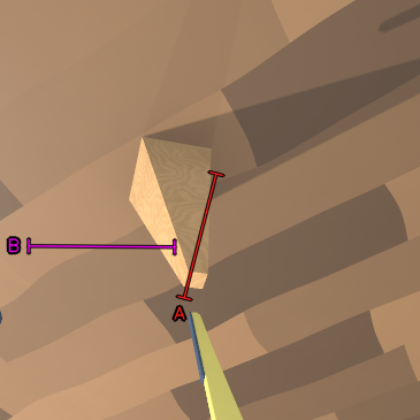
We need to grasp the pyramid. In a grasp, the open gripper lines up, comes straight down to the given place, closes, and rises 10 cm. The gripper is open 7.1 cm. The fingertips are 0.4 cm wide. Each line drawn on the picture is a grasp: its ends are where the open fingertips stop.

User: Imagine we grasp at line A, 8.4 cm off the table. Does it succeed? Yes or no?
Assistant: Yes
